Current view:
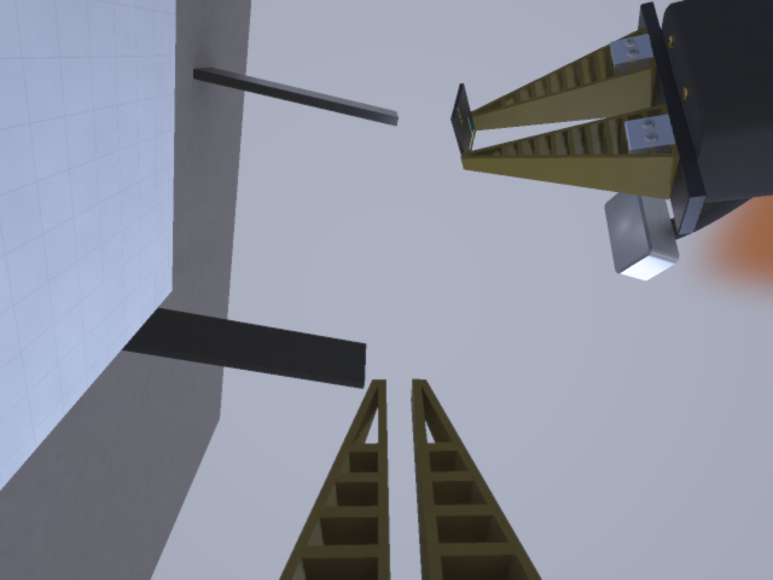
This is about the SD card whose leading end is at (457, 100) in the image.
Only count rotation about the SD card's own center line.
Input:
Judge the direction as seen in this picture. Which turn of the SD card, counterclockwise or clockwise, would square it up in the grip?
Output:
counterclockwise
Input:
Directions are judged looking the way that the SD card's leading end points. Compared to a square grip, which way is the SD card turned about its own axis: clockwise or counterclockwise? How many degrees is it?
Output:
9° counterclockwise
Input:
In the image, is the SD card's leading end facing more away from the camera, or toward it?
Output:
toward
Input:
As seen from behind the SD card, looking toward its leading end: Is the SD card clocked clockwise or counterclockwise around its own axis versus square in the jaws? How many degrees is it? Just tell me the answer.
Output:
9° counterclockwise
